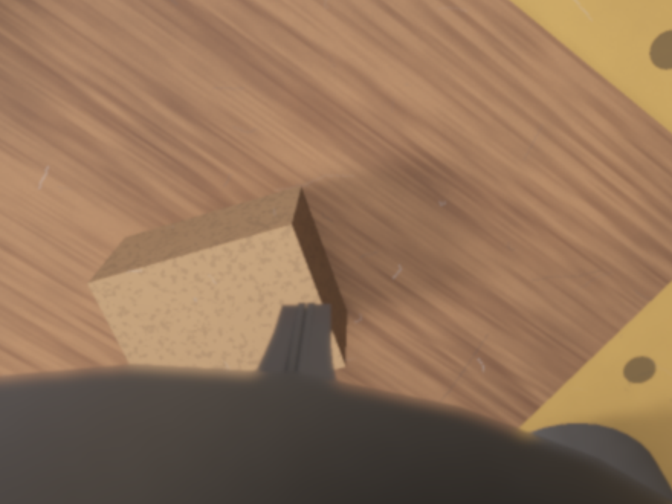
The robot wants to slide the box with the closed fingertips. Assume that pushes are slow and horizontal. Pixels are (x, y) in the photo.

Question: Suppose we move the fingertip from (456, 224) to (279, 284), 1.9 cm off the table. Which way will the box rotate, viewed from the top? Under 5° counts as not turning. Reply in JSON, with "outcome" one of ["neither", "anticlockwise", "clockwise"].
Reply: {"outcome": "neither"}
